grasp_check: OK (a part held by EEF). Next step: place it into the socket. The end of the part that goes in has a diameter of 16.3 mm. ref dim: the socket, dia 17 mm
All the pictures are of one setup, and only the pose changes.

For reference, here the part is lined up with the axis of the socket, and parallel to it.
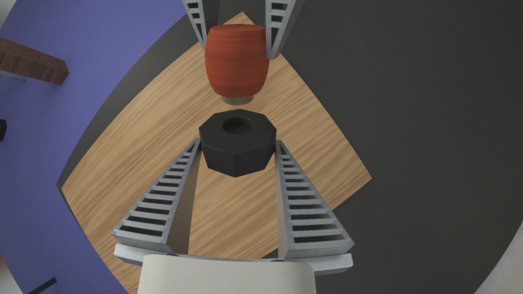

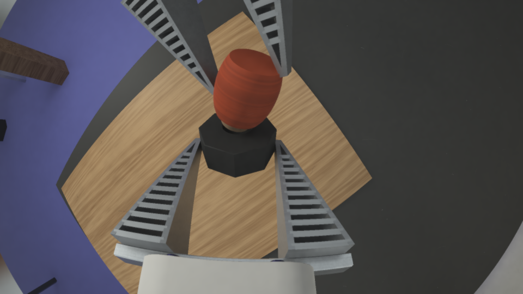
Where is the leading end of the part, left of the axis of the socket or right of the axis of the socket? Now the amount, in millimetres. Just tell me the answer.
Left, 1.2 mm
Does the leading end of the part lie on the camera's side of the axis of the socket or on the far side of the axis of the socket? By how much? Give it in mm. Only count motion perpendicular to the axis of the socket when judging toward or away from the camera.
Camera's side, 3.5 mm
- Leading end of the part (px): [235, 121]
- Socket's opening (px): [237, 124]
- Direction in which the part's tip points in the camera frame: [-0.33, 0.65, 0.69]

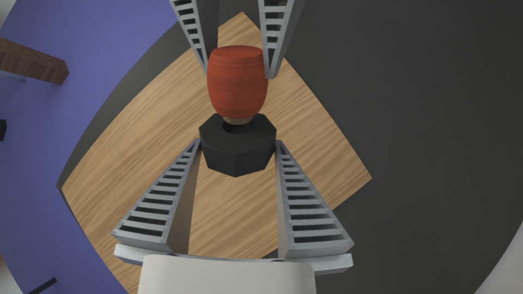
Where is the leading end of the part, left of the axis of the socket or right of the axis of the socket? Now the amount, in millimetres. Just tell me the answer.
Right, 0.2 mm
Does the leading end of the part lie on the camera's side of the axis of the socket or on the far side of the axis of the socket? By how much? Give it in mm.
Far side, 0.1 mm
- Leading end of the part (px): [238, 116]
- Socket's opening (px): [237, 124]
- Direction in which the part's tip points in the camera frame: [-0.05, 0.77, 0.63]

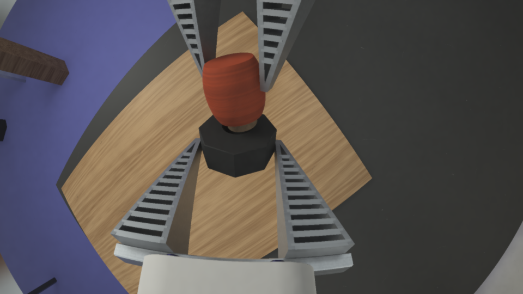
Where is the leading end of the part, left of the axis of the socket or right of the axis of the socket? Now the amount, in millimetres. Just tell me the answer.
Right, 2.6 mm
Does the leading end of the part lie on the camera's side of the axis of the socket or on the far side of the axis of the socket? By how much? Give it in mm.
Camera's side, 1.5 mm
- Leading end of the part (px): [242, 123]
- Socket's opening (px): [237, 124]
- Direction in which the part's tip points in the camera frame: [0.13, 0.78, 0.61]

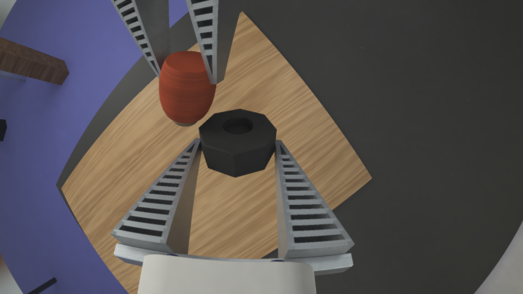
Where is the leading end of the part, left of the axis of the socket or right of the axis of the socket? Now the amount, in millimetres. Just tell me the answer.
Left, 29.3 mm
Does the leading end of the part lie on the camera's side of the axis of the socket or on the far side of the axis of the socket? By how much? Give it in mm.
Far side, 10.8 mm
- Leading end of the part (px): [185, 117]
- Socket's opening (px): [237, 124]
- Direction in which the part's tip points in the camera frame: [-0.29, 0.67, 0.69]

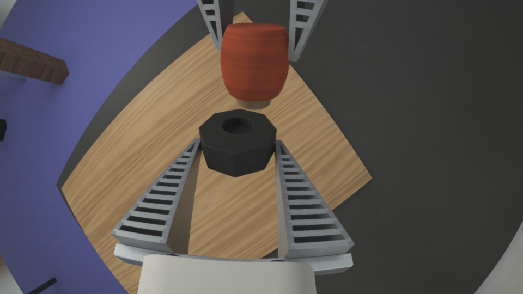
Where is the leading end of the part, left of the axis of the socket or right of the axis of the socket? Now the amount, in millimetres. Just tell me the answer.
Right, 8.0 mm
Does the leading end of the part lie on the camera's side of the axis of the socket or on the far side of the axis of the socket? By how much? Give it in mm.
Camera's side, 7.0 mm
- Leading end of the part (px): [253, 101]
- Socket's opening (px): [237, 124]
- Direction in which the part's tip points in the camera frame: [-0.05, 0.77, 0.63]

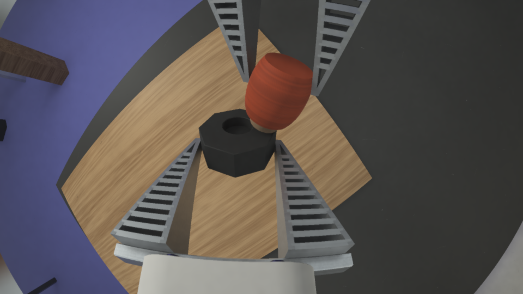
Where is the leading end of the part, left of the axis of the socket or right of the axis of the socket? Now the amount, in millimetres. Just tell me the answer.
Right, 14.2 mm
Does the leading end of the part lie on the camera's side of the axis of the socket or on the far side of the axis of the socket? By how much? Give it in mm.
Camera's side, 1.4 mm
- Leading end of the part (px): [264, 123]
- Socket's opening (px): [237, 124]
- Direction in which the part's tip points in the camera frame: [-0.32, 0.67, 0.67]

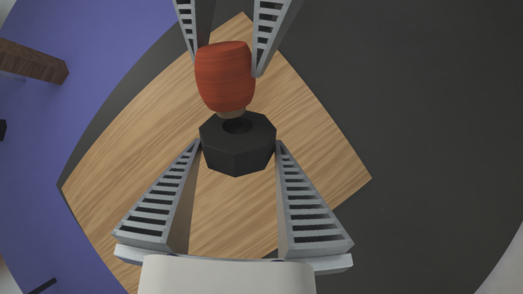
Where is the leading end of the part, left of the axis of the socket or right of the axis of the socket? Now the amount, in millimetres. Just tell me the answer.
Left, 3.5 mm
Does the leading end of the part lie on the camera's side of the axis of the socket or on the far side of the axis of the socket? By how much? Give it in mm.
Far side, 3.2 mm
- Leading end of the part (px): [231, 111]
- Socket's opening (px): [237, 124]
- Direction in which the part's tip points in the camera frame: [0.06, 0.78, 0.63]
